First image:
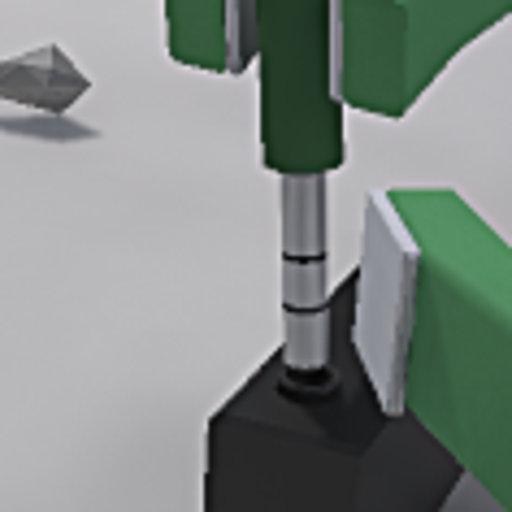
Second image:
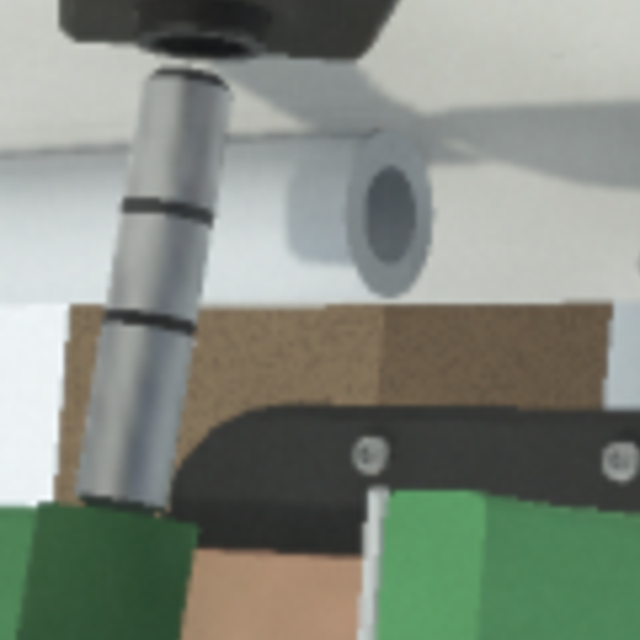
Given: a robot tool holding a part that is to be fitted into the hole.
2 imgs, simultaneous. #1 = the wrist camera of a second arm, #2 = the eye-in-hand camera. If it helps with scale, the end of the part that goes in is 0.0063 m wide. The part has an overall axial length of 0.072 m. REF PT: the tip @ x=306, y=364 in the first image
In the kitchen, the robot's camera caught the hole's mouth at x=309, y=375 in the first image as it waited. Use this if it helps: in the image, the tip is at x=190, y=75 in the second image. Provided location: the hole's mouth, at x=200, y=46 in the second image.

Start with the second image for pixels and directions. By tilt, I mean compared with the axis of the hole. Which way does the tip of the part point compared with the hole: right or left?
Right
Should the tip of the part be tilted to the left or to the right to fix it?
The tip should be tilted to the left.
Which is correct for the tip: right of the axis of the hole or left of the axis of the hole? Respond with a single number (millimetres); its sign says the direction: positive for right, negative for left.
-0.5
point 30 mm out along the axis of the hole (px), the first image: x=323, y=176
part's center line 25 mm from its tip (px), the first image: x=303, y=196
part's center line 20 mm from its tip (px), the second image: x=142, y=368
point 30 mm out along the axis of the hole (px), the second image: x=163, y=491
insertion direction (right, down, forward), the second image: [0.08, -1.00, -0.05]
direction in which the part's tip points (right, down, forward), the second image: [0.16, -0.99, -0.05]
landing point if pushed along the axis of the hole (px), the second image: x=192, y=47
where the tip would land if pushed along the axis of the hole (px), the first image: x=305, y=376
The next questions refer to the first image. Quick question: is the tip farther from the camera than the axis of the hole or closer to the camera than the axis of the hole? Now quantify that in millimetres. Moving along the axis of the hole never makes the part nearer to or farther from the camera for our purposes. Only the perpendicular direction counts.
0.3 mm closer
